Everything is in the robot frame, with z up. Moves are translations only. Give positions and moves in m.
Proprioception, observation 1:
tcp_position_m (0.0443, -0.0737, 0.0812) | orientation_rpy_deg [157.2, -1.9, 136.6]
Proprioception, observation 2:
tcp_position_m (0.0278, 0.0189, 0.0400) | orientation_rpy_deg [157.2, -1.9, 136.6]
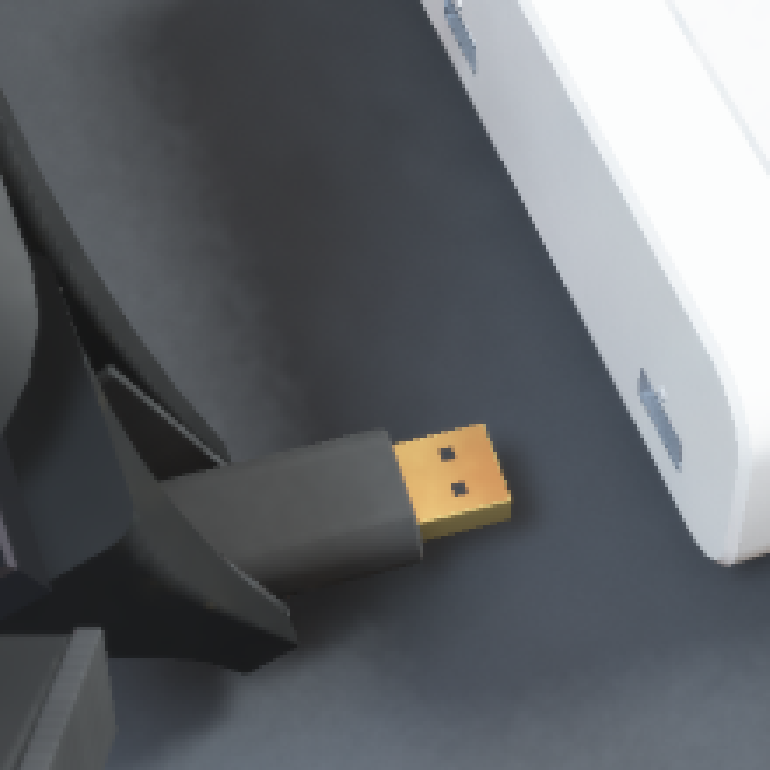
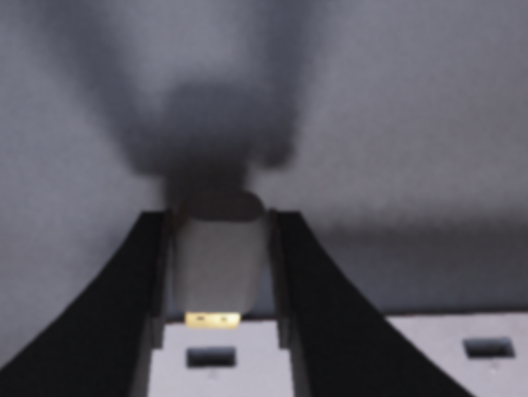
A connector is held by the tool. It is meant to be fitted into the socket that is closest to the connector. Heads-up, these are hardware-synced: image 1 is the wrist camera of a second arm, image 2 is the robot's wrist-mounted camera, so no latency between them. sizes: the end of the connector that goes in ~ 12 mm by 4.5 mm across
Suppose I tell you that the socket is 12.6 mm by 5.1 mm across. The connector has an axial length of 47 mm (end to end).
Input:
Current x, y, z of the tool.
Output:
(0.0278, 0.0189, 0.0400)
